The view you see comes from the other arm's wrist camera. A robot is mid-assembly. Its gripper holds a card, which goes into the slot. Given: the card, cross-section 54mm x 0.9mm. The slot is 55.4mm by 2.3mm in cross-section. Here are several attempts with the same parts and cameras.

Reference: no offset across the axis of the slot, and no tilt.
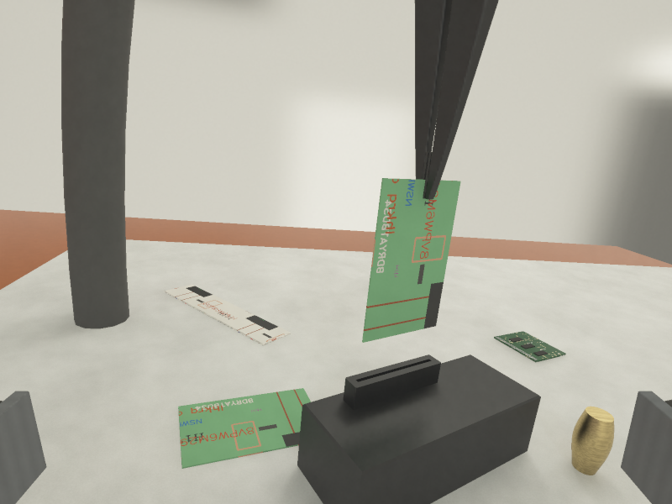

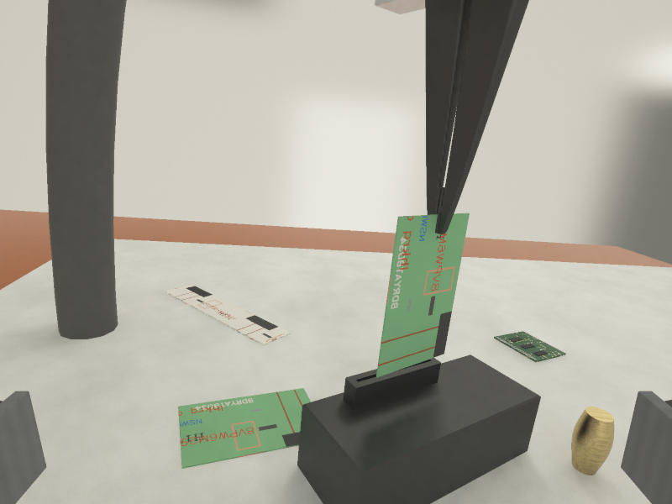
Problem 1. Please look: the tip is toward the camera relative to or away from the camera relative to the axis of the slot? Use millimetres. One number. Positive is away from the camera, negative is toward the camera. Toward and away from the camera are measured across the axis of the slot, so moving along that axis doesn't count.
-2
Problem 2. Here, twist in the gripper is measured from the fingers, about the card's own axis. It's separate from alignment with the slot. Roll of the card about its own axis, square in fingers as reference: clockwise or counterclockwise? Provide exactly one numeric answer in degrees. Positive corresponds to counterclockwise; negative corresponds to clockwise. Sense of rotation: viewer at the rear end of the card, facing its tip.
0
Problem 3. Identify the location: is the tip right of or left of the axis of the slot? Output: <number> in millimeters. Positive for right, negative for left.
9
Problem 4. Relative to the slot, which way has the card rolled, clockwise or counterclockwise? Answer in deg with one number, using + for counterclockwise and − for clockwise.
4
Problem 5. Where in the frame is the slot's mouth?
(395, 369)

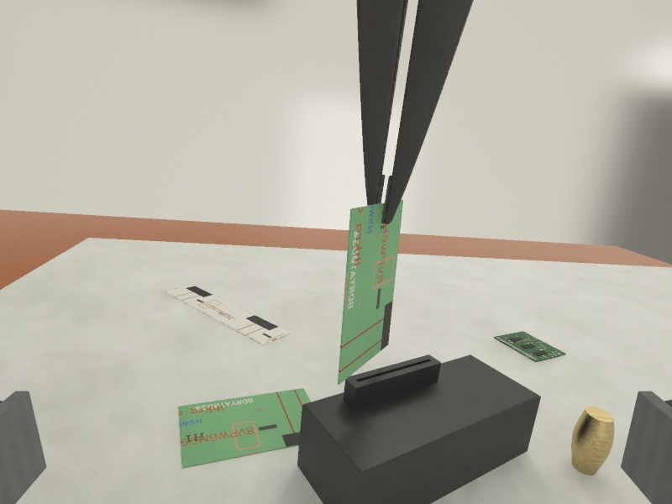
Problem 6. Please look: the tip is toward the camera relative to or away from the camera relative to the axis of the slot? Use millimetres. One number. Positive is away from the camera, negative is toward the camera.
-16
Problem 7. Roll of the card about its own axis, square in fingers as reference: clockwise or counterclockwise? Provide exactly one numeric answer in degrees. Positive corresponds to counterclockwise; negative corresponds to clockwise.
-18
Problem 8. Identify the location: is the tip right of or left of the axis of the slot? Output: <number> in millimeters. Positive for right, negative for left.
-17
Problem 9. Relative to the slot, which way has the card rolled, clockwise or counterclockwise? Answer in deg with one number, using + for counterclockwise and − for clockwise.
24
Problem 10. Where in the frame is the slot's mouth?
(395, 369)

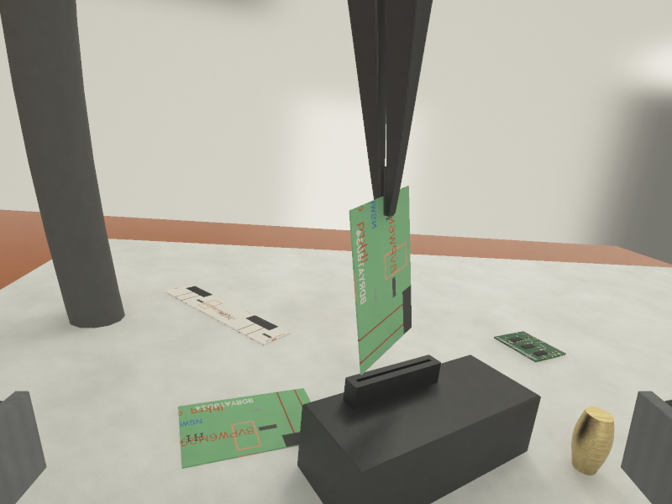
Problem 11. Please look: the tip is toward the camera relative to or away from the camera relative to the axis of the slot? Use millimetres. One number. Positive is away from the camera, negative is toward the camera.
-6
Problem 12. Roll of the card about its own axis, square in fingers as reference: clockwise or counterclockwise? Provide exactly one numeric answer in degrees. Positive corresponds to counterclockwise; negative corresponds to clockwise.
20
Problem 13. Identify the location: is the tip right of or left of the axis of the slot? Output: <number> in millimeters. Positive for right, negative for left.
-6
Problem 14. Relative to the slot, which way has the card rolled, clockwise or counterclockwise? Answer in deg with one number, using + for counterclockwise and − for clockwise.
20
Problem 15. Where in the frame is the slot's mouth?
(395, 369)

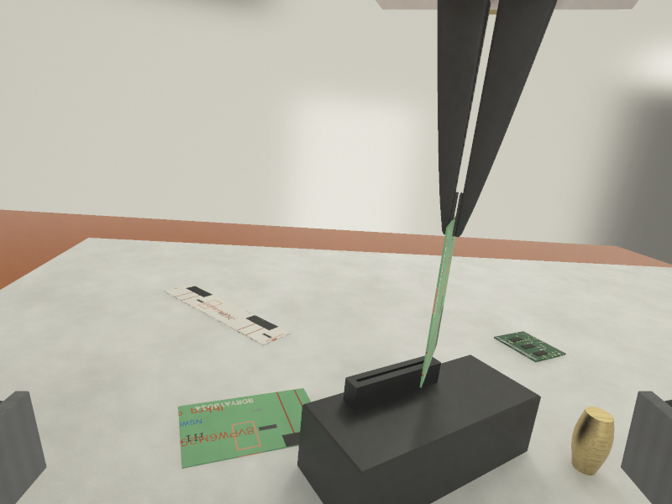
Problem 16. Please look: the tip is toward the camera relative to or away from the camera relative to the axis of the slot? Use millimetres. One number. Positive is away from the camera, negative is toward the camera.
8
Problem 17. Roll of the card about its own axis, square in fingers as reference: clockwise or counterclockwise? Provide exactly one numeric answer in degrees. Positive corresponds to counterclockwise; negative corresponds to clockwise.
0
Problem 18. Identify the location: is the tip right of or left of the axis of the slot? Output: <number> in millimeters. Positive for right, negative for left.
18
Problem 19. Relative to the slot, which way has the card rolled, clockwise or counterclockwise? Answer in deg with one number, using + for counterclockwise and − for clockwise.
36
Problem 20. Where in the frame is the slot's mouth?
(395, 369)

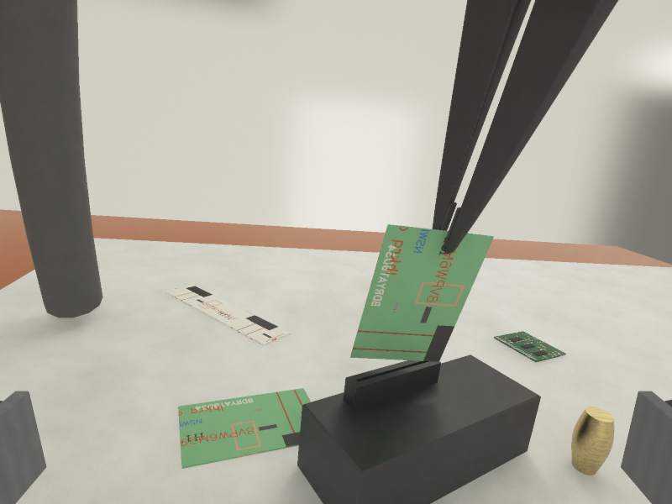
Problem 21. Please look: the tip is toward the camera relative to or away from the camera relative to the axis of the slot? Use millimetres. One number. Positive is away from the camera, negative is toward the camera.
3
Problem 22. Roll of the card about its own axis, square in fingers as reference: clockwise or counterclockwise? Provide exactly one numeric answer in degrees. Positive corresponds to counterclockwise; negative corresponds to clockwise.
-30
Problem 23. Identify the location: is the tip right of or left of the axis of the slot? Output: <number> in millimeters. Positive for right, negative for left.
-1
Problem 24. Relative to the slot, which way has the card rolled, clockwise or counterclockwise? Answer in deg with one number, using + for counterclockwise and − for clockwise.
-23
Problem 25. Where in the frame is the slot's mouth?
(395, 369)

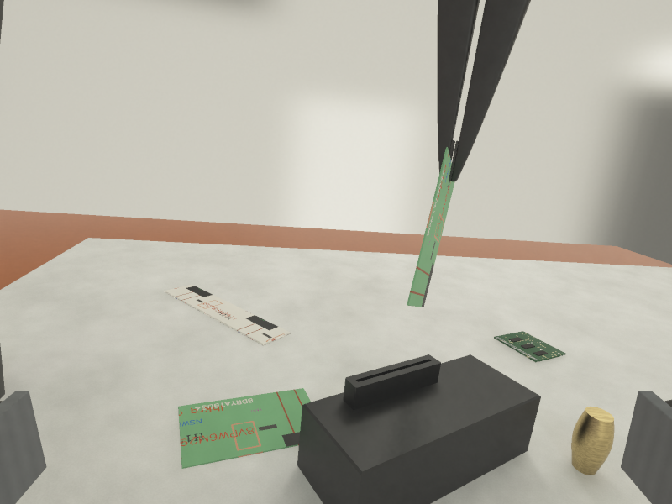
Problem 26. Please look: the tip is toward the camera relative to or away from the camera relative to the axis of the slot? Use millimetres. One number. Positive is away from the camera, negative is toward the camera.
12
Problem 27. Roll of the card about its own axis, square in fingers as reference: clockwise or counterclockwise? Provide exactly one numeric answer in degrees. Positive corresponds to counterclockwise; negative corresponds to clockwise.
0
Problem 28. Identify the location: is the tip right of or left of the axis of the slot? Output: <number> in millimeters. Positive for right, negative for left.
6
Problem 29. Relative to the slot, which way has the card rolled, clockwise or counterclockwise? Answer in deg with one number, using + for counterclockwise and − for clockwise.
33
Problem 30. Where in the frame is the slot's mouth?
(395, 369)

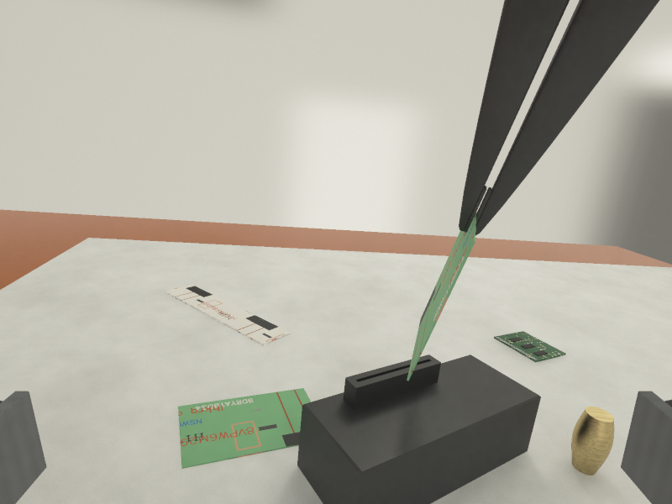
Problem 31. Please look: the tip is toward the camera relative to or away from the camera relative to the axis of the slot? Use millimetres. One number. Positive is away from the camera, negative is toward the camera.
3
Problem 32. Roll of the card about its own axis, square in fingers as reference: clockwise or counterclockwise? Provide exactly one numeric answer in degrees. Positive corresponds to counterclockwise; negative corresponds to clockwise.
0
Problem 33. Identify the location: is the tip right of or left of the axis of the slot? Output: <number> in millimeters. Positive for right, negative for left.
9
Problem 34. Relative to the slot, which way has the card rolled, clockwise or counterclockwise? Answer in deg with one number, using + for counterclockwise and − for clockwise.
42
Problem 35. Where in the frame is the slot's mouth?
(395, 369)
